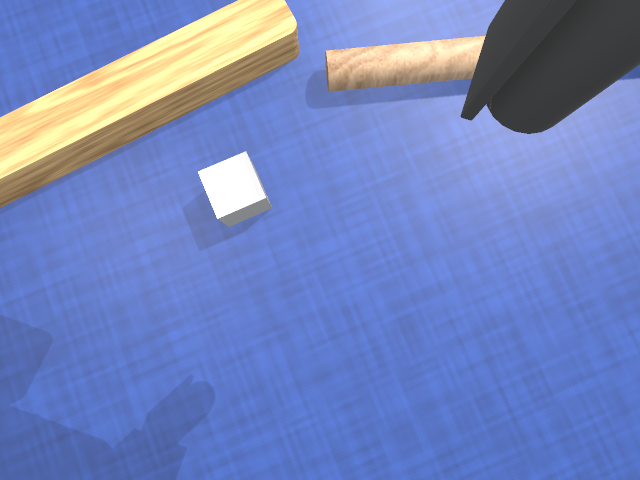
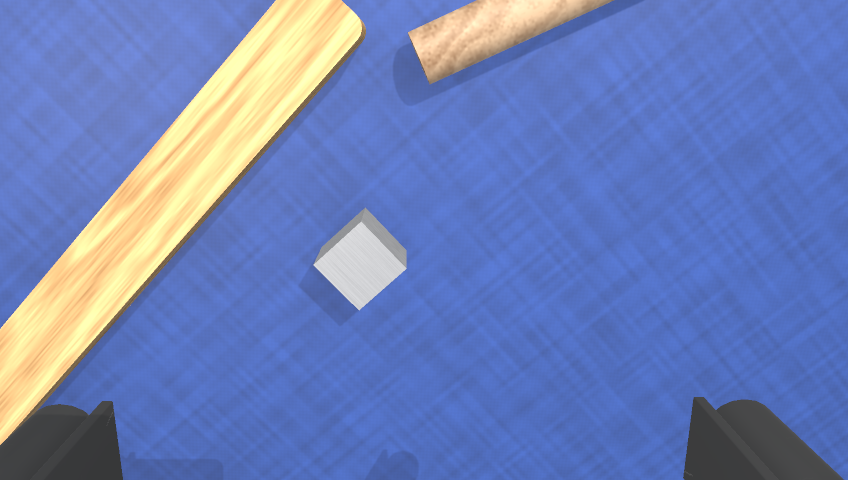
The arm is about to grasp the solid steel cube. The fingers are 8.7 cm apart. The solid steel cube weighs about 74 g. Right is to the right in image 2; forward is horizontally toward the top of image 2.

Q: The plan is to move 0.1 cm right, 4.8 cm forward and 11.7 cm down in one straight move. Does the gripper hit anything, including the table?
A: Yes.

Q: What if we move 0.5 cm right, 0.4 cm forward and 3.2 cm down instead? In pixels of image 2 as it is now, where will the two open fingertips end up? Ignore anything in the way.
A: [214, 332] and [647, 330]

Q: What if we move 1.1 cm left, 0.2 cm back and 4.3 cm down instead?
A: [156, 341] and [555, 339]

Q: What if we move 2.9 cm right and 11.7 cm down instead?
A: [363, 240] and [625, 240]
